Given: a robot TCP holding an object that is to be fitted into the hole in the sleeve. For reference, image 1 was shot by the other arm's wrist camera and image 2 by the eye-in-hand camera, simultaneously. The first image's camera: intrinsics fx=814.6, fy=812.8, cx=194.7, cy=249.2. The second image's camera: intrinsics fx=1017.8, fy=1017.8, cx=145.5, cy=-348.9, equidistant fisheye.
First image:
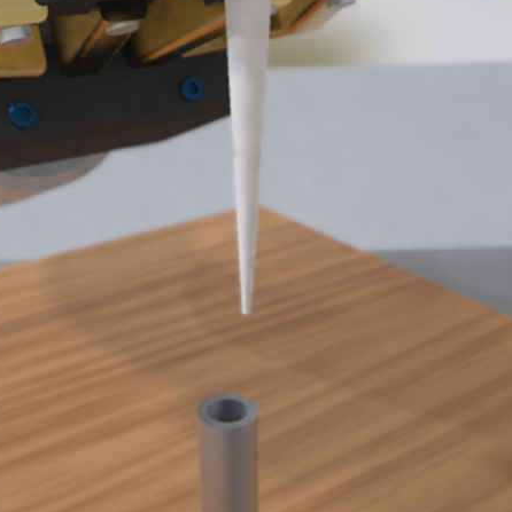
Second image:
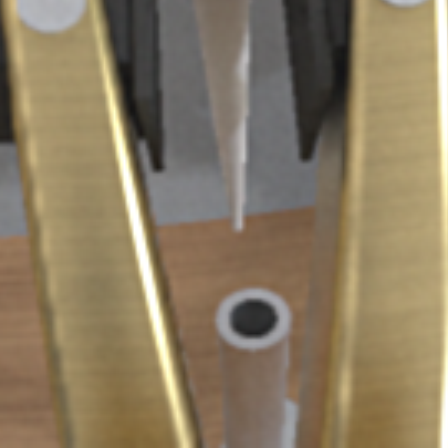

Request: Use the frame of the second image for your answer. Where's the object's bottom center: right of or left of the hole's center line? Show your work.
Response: Bottom at [237, 227], hole at [253, 318]
Gap along the axis ≈ 18.5 mm
Pushed straight in, it lands at [239, 298]
Its miss has a component of 13.4 px left
Scale that way ≈ 7.52 px/mm
Offset = 13.4 / 7.52 = 1.8 mm
Answer: Left
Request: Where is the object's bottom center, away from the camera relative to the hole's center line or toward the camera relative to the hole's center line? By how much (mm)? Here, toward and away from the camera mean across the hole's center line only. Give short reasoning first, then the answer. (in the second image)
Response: The second image: bottom at [237, 227], hole at [253, 318]
The first image: bottom at [246, 312], hole at [227, 410]
Let g be the gap along the axis, d the offset away from the second image's camera, and s the offset to the right in the second image
s ≈ -1.8 mm
In the second image it looks 11.7 mm out along the axis: 0.48 g + 0.88 d + 0.01 s = 11.7
In the first image it looks 14.2 mm out along the axis: 0.83 g - 0.5 d - 0.25 s = 14.2
Solving: g = 18.5 mm, d = 3.2 mm
Answer: 3.2 mm away
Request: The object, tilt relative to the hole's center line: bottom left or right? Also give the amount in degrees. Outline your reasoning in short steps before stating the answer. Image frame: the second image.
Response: Bottom at [237, 227]
30 mm back along its center line: [226, 68]
If it were straight, that would be at [230, 68]
The difference has a component of 4.2 px left
At about 9.82 px/mm, that's 4.2 / 9.82 = 0.4 mm
Its upper end leans asin(0.4 / 30) = 1° that way, so its bottom points right
Answer: 1 deg right
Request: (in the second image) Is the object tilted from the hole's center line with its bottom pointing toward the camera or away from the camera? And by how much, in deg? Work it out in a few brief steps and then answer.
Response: Bottom at [237, 227]
30 mm back along its center line: [226, 68]
If it were straight, that would be at [230, 68]
The difference has a component of 0.1 px toward the camera
At about 7.03 px/mm, that's 0.1 / 7.03 = 0.0 mm
Its upper end leans asin(0.0 / 30) = 0° that way
Answer: 0 deg
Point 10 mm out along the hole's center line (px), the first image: [226, 355]
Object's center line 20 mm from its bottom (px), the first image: [247, 183]
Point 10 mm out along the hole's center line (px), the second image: [252, 282]
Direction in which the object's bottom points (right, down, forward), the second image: [0.09, 0.91, 0.40]
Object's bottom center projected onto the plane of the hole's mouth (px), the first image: [247, 418]
